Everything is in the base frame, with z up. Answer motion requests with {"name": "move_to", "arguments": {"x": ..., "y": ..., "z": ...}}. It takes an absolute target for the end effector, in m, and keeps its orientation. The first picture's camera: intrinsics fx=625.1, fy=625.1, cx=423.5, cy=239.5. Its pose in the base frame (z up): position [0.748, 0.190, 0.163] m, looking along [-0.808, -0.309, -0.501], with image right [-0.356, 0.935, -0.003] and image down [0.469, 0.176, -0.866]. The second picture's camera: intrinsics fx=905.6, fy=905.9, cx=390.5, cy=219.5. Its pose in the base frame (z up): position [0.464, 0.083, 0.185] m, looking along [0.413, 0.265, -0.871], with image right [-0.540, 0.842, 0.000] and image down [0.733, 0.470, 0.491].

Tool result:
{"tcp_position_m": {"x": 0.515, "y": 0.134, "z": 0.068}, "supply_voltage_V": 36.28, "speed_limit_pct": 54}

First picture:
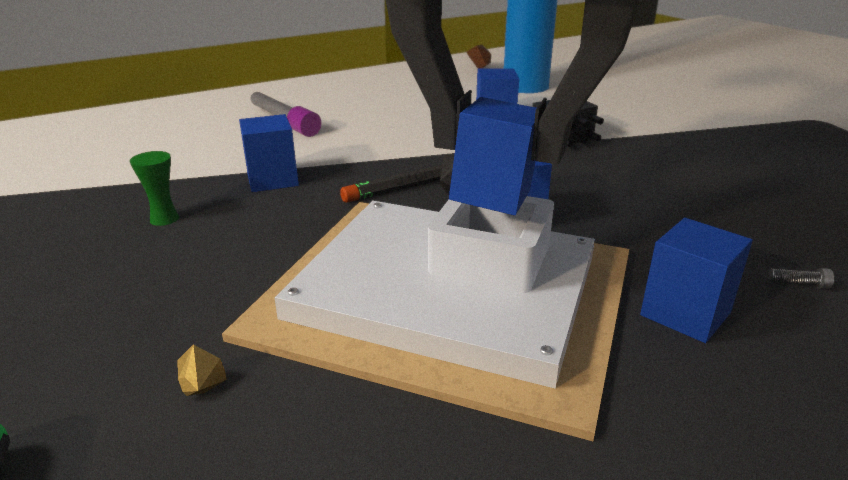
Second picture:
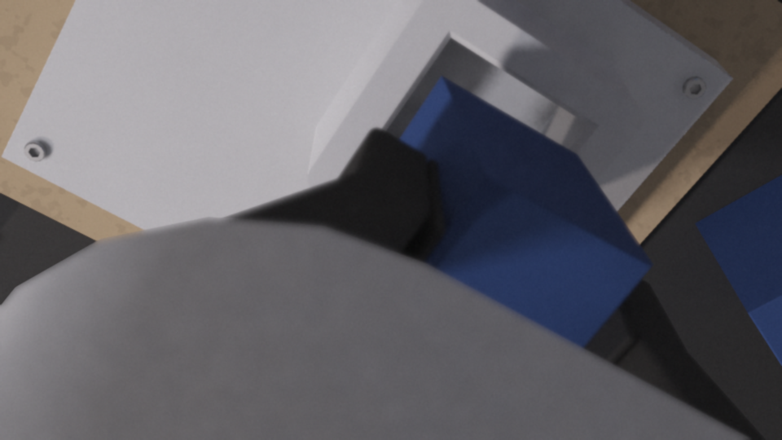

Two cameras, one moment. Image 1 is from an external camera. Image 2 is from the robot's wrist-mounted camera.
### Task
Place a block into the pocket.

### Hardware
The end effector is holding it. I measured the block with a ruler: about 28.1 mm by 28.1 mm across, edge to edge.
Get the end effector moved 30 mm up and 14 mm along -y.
{"name": "move_to", "arguments": {"x": 0.515, "y": 0.120, "z": 0.098}}
